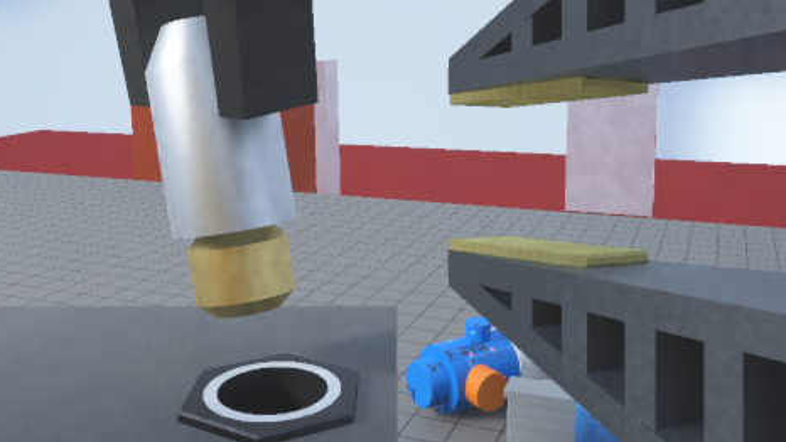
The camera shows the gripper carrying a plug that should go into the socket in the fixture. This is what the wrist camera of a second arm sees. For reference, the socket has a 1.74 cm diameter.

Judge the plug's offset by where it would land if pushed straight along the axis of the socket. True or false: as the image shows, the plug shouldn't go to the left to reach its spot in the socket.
True

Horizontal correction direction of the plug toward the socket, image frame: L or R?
R

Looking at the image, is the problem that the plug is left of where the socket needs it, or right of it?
It's left of it.

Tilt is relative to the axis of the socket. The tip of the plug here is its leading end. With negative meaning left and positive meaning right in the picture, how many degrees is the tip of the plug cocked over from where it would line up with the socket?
7°

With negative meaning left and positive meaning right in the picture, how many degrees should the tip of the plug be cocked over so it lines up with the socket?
-7°

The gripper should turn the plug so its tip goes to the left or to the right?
So the tip goes to the left.

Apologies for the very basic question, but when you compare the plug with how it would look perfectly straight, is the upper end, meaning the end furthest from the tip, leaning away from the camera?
Yes

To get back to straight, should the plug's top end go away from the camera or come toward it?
Toward

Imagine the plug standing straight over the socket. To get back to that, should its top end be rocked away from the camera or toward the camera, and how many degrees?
Toward the camera, 10 degrees.

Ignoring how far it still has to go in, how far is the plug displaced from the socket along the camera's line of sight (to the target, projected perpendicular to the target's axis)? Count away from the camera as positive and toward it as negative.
+12.1 mm

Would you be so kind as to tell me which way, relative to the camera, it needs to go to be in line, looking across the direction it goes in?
Toward the camera

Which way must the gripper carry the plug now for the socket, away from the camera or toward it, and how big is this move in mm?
Toward the camera, 12.1 mm.
